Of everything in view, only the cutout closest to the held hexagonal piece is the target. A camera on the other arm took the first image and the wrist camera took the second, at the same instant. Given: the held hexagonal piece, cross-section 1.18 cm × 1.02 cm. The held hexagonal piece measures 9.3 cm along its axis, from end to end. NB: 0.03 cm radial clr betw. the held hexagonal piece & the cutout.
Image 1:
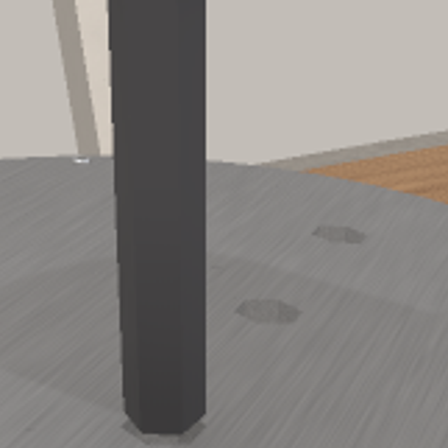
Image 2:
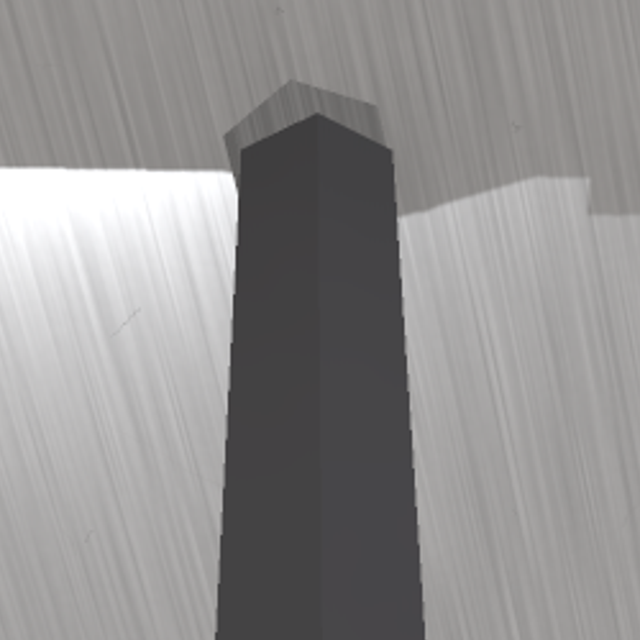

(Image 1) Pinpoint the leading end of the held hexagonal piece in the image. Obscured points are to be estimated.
(164, 416)

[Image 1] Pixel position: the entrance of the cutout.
(163, 426)

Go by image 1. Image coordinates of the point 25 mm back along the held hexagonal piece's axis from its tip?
(161, 260)

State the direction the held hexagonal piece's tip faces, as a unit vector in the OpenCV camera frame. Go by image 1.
[0.02, 0.81, 0.58]

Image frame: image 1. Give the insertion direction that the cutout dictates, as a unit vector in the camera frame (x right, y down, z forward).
[-0.05, 0.89, 0.46]

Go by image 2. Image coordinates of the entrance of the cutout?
(309, 161)

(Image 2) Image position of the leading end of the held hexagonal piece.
(316, 180)

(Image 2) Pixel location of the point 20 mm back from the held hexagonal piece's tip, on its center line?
(317, 365)

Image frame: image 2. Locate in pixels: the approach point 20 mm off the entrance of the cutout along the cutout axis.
(302, 297)

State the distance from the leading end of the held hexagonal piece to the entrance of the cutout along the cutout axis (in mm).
1.9

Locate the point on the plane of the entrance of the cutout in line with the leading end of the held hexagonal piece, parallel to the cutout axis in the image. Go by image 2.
(316, 169)

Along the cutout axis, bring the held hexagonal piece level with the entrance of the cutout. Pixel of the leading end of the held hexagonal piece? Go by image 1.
(164, 428)

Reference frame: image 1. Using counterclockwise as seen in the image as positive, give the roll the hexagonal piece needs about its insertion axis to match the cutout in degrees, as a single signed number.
13

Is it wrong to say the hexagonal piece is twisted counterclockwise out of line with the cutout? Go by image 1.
Yes

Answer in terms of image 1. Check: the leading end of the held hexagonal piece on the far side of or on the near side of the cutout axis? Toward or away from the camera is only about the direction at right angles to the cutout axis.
near side

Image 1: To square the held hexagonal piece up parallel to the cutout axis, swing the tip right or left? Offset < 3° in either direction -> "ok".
left

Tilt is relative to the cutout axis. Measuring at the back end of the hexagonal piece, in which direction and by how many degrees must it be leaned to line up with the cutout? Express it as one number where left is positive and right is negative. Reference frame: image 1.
-4°

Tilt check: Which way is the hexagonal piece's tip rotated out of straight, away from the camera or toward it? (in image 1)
The tip is rotated 8° away from the camera.

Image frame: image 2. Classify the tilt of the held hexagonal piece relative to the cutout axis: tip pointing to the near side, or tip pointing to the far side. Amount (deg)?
9° to the near side
